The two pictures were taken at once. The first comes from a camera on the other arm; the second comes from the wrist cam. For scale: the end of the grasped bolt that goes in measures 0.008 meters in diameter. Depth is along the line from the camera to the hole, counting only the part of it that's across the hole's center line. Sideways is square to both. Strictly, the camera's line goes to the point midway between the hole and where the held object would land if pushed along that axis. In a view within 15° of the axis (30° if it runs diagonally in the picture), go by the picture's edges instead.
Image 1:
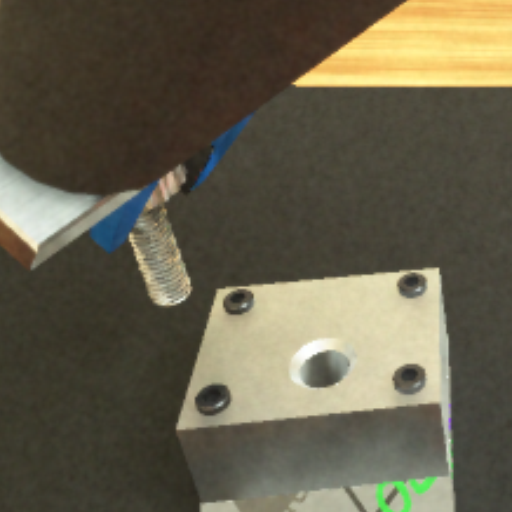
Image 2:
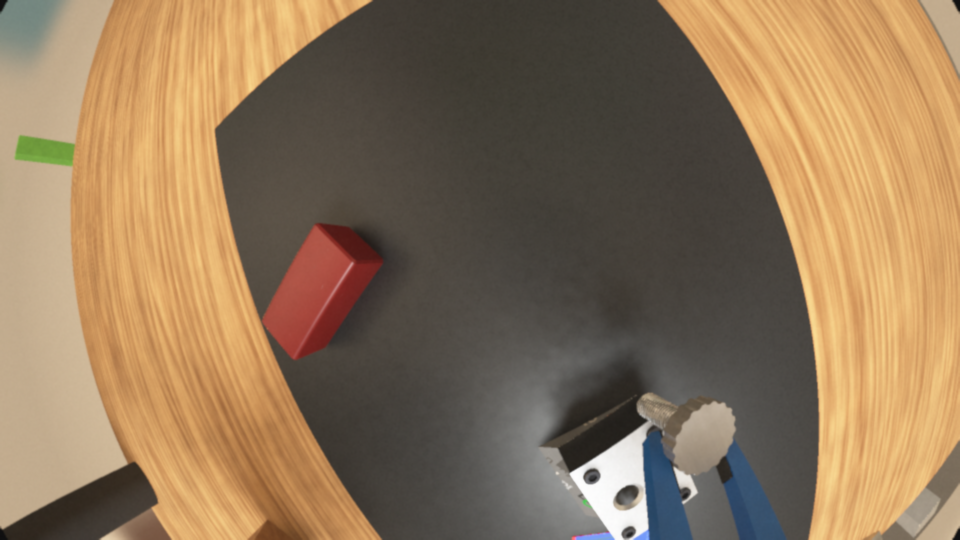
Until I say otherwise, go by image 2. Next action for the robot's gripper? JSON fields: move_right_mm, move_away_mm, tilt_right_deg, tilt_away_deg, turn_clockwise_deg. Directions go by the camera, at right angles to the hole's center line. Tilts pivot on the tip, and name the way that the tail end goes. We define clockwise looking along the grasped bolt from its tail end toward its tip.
{"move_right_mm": -26.3, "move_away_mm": 27.4, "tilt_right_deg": -1, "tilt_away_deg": 1, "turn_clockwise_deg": 0}
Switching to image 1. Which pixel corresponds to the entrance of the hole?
x=323, y=362
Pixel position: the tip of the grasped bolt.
x=172, y=294
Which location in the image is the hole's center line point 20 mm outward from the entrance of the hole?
x=305, y=283
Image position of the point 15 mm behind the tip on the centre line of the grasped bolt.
x=151, y=236
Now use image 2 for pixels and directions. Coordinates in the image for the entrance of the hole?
x=628, y=497
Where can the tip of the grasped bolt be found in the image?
x=647, y=404
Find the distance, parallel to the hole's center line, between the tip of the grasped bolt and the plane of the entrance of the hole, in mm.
3.0 mm
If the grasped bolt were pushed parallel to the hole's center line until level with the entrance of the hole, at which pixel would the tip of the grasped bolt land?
x=643, y=401
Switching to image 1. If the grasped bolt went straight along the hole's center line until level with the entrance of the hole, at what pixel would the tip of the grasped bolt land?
x=175, y=305
